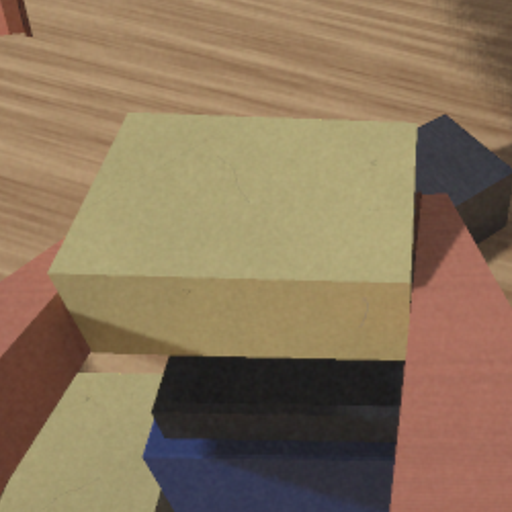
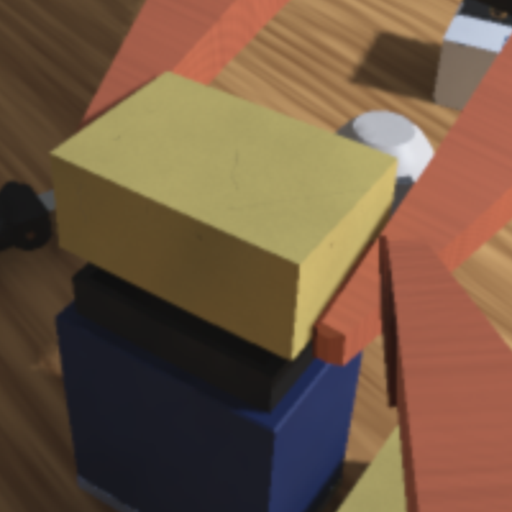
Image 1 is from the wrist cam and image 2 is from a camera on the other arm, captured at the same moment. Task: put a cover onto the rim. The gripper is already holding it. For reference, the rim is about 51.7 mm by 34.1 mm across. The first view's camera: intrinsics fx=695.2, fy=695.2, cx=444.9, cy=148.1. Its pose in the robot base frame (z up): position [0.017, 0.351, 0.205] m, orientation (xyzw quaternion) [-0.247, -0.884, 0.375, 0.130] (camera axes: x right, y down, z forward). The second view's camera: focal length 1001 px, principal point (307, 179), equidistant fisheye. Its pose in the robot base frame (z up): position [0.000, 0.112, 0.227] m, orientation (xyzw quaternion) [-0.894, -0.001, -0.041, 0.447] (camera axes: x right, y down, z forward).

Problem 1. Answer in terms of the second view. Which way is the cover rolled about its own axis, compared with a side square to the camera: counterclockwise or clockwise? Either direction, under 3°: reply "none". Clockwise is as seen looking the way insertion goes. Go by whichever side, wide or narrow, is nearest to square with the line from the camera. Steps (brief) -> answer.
Across its bottom, its midline runs from (116, 201) to (341, 303)
Square to the camera, that would run from (87, 246) to (357, 253)
So it's rolled about 33° clockwise
=> Clockwise
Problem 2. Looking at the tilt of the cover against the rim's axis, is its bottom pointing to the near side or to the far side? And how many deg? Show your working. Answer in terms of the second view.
If it were straight, the cover would be seen about 49° from end-on
It's seen about 49° from end-on
Its top leans 49 - 49 = 0°
=> 0°
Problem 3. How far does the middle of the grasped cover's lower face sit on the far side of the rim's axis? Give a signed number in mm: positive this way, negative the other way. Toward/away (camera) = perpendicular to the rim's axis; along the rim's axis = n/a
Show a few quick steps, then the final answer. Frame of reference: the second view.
The second view: bottom at (222, 250), rim at (212, 280)
The first view: bottom at (271, 271), rim at (303, 335)
Let g be the gap along the axis, d the offset away from the second view's camera, and s the offset to the right in the second view
s ≈ 1.9 mm
In the second view it looks 6.2 mm out along the axis: 0.73 g + 0.68 d = 6.2
In the first view it looks 13.3 mm out along the axis: 0.54 g - 0.81 d - 0.24 s = 13.3
Solving: g = 15.0 mm, d = -7.0 mm
=> -7.0
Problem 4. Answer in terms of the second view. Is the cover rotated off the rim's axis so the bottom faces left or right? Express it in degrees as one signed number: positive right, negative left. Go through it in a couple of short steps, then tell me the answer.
Bottom at (222, 250)
20 mm back along its center line: (224, 170)
If it were straight, that would be at (224, 170)
The difference has a component of 0.3 px left
At about 5.24 px/mm, that's 0.3 / 5.24 = 0.1 mm
Its top leans asin(0.1 / 20) = 0° that way
=> 0
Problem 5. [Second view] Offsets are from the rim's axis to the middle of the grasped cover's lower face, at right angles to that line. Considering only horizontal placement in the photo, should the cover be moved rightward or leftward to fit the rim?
It should be moved leftward.
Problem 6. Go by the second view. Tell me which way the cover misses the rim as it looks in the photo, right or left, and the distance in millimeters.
Right, 1.9 millimeters
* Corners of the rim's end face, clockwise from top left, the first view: (197, 265), (429, 270), (427, 417), (150, 412)
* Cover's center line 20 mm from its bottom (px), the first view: (257, 202)
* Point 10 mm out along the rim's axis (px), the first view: (298, 307)
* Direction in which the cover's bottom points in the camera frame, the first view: [-0.05, 0.72, 0.69]
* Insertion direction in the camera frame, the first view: [-0.04, 0.73, 0.69]
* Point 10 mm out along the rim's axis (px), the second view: (213, 245)
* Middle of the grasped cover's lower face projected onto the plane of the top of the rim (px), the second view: (221, 303)
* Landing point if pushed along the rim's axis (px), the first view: (280, 314)
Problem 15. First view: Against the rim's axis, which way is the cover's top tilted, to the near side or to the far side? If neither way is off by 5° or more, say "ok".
ok
